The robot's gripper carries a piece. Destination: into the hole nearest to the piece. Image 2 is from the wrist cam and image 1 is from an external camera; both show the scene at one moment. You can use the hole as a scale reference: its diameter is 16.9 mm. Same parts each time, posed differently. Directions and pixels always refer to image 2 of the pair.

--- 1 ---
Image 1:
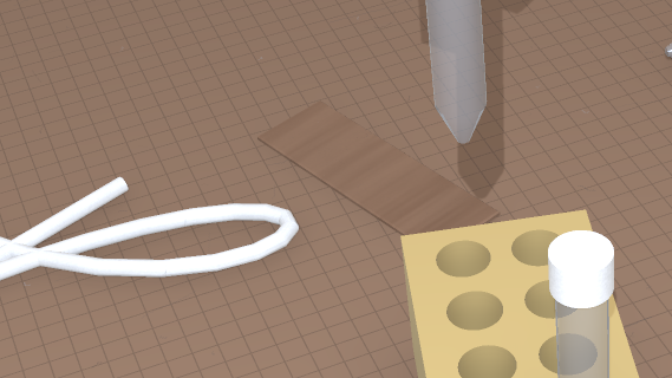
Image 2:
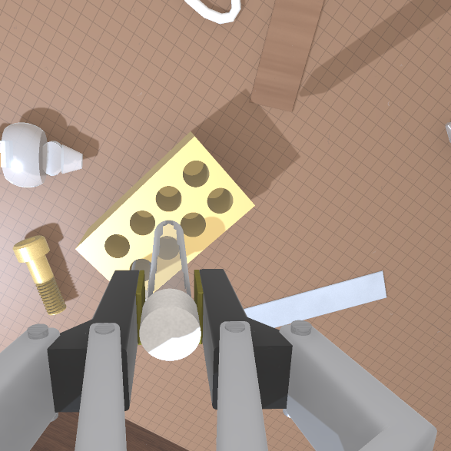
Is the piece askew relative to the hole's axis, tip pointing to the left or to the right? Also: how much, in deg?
0 degrees

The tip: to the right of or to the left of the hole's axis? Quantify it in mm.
left, 0.1 mm

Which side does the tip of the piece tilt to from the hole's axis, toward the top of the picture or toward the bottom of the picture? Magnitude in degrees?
0 degrees
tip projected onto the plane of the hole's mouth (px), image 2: [168, 200]

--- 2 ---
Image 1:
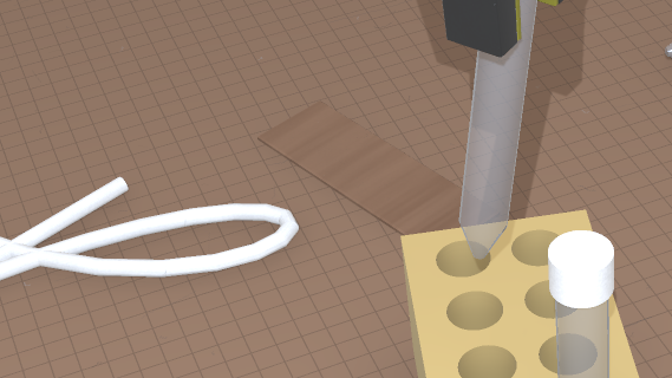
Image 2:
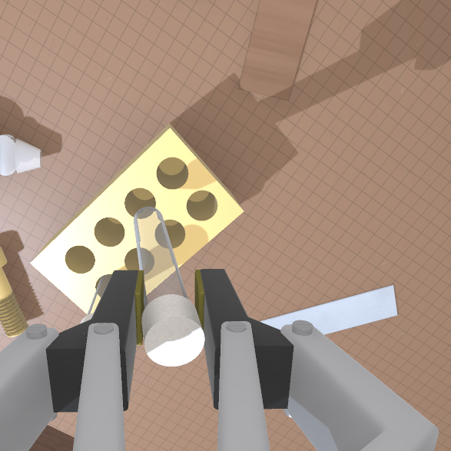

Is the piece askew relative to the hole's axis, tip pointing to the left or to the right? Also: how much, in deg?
left, 7 degrees

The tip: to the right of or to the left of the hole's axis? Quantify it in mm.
right, 4.2 mm

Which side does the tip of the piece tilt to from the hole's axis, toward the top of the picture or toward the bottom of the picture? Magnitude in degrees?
up, 6 degrees
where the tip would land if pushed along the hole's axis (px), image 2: [148, 203]

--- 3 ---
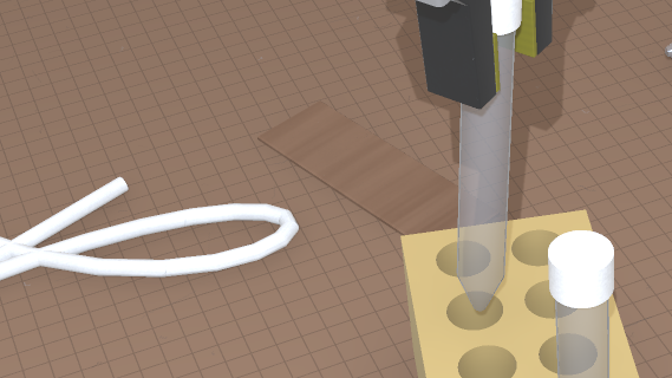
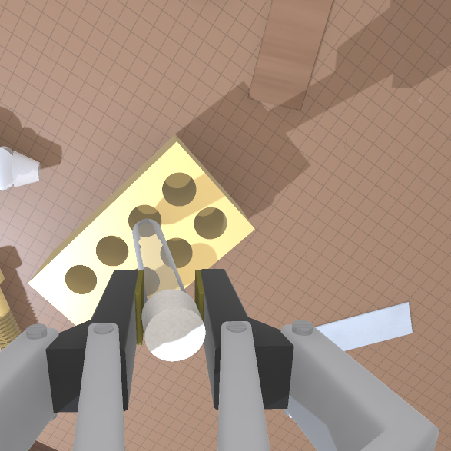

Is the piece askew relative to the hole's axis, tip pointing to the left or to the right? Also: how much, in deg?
left, 7 degrees

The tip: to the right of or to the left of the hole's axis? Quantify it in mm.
right, 0.4 mm
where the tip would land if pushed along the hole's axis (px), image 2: [145, 224]

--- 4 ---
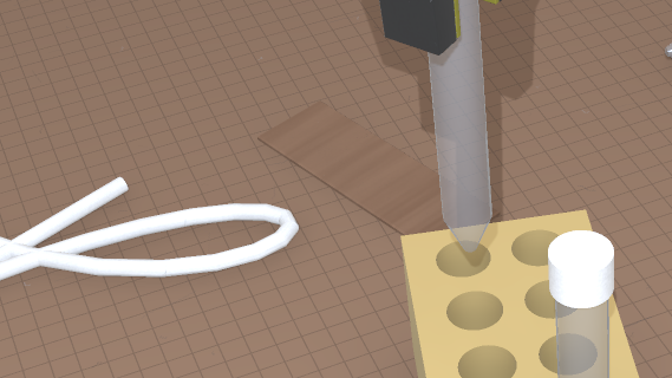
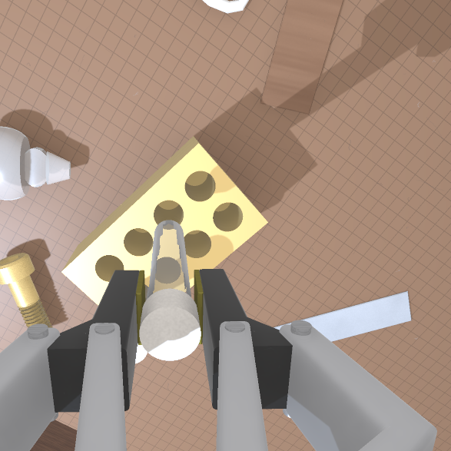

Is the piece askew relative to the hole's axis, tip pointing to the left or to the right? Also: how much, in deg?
0 degrees

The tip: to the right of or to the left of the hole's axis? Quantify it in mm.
0.0 mm

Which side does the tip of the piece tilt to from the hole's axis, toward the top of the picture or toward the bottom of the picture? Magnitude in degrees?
0 degrees
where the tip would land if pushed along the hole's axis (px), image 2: [168, 215]

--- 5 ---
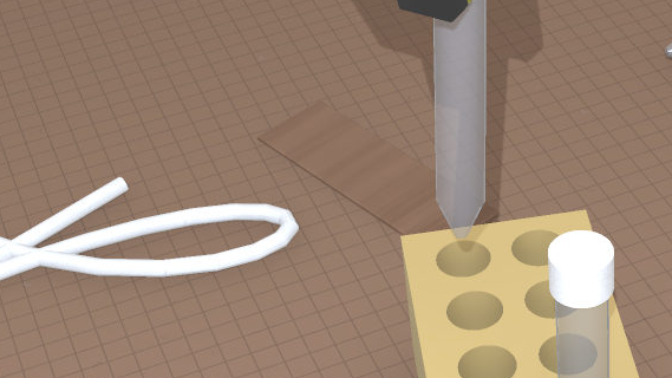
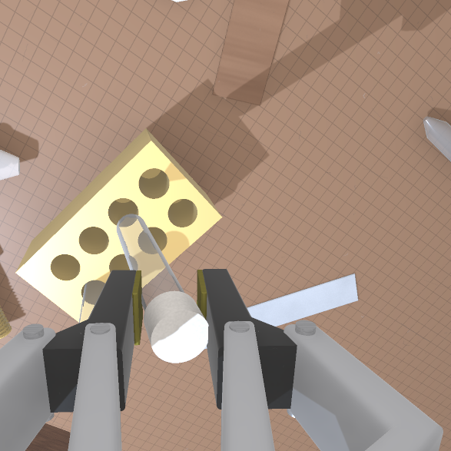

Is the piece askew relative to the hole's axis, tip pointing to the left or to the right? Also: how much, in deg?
left, 7 degrees

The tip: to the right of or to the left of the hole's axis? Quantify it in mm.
right, 2.0 mm

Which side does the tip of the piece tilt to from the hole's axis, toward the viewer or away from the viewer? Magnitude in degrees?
away, 1 degree
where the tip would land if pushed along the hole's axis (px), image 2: [126, 205]

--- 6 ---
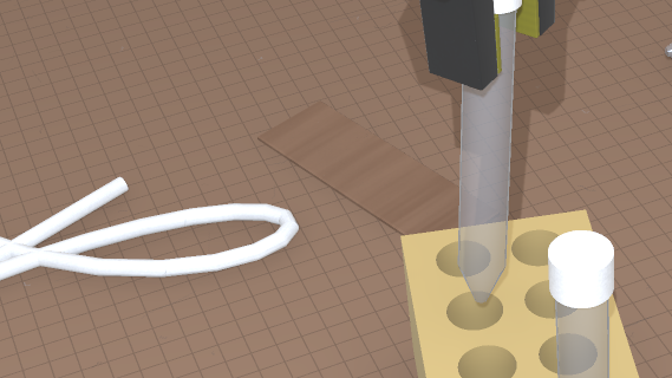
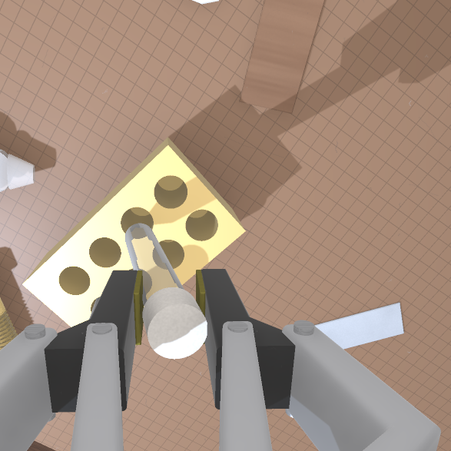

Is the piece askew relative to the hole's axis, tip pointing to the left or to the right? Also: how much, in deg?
left, 9 degrees

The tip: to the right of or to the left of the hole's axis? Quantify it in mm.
right, 0.7 mm

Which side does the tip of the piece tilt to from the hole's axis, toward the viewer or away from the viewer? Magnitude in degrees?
away, 4 degrees
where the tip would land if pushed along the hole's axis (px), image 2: [137, 227]
